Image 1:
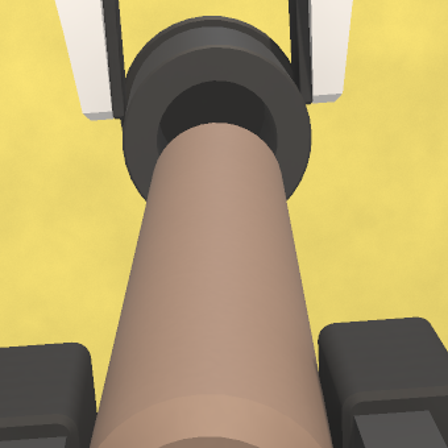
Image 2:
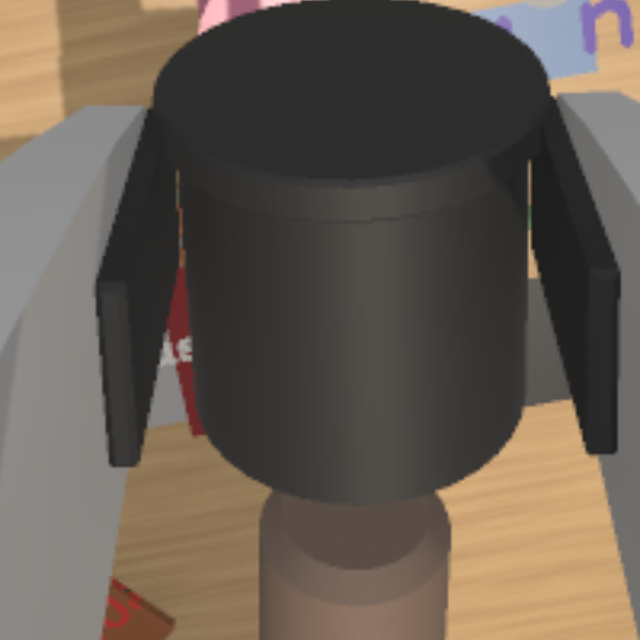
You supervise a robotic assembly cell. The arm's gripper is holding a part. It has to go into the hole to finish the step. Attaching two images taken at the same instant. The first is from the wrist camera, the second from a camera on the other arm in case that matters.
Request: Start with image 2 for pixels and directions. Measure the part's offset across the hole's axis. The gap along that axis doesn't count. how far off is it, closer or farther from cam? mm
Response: farther, 3 mm
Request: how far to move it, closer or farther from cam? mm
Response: closer, 3 mm
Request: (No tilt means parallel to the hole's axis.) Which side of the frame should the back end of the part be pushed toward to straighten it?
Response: Right
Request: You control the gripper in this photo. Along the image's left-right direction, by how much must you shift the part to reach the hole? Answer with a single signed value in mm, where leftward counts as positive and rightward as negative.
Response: -1 mm
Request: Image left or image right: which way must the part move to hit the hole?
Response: Image right
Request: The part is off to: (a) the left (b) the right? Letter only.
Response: a
